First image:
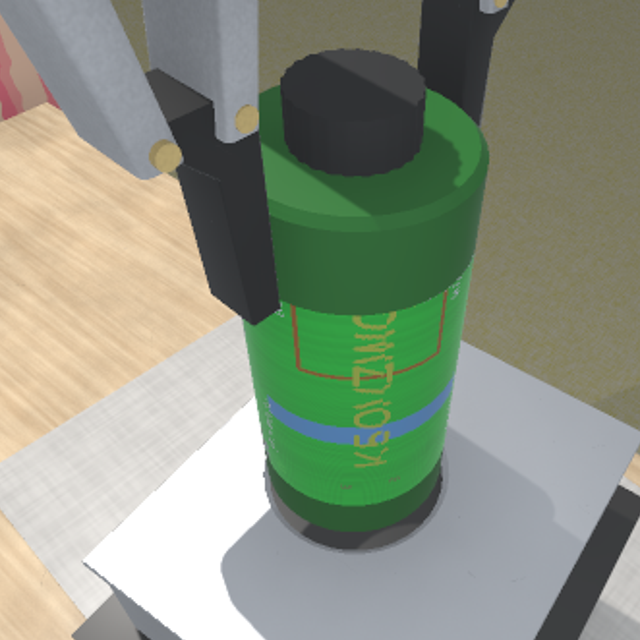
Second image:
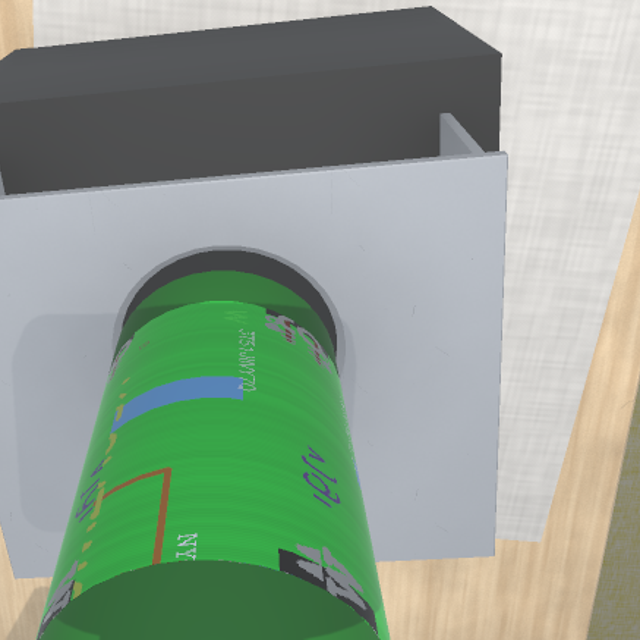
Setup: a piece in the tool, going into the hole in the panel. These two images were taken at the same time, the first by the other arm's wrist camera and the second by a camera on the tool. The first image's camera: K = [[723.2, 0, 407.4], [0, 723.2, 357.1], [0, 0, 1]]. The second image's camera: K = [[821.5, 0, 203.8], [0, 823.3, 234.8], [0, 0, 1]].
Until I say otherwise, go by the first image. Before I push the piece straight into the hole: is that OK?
Not yet. Shift the piece 0.7 mm right. Then slide it straight in.
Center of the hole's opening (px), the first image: x=357, y=467
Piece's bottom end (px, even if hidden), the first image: x=354, y=456
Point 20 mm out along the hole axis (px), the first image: x=356, y=434
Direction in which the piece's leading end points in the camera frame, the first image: [-0.05, 0.66, 0.75]
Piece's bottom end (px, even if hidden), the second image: x=224, y=366
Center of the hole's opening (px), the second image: x=228, y=352
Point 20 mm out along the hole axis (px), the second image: x=226, y=394
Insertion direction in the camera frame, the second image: [0.05, -0.39, 0.92]
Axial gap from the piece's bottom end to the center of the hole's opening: 7.5 mm
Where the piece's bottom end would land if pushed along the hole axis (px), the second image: x=225, y=351
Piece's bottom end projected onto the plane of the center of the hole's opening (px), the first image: x=355, y=468
